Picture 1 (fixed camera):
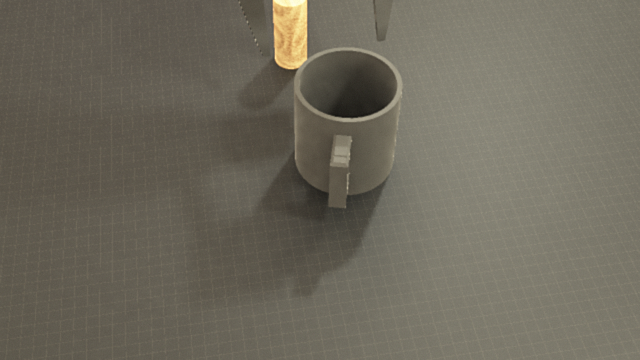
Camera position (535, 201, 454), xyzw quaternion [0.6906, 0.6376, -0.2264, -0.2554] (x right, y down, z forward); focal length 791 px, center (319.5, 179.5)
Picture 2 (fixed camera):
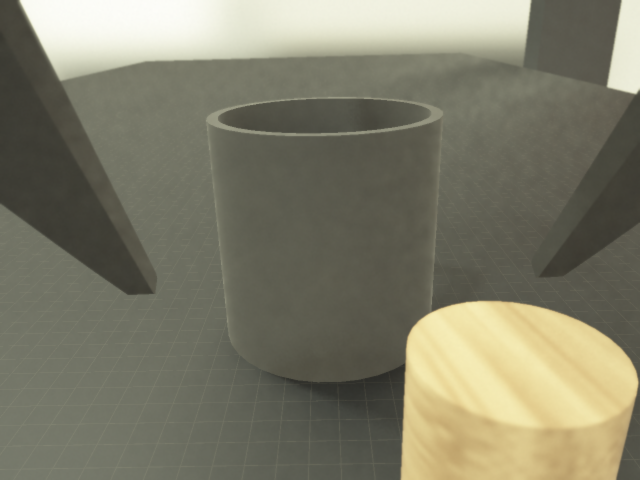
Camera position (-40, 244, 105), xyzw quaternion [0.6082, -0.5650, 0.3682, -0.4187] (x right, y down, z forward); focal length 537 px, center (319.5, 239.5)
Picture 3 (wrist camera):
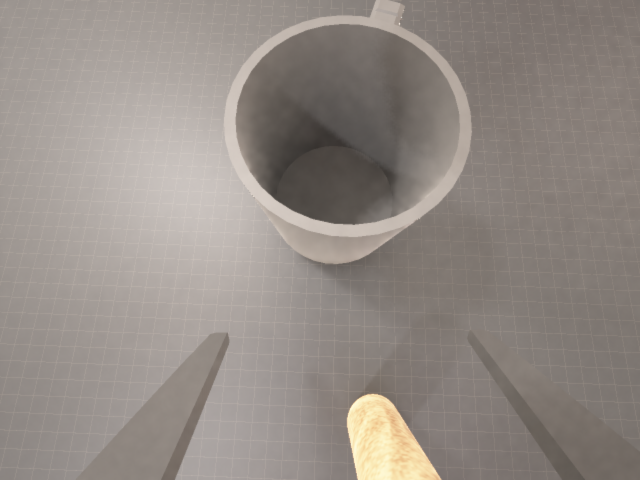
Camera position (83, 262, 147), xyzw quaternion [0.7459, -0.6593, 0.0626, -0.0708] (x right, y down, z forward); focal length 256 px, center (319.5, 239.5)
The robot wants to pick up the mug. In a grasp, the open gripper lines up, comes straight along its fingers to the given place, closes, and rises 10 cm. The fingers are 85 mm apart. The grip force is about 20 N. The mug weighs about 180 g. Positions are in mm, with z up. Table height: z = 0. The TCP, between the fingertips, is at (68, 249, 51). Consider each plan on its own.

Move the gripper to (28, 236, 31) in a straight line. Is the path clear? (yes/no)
yes

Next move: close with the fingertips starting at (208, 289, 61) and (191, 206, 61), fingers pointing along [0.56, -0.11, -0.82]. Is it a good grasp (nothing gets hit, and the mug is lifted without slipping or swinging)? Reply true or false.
true

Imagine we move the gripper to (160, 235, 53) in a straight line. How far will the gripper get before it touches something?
About 45 mm
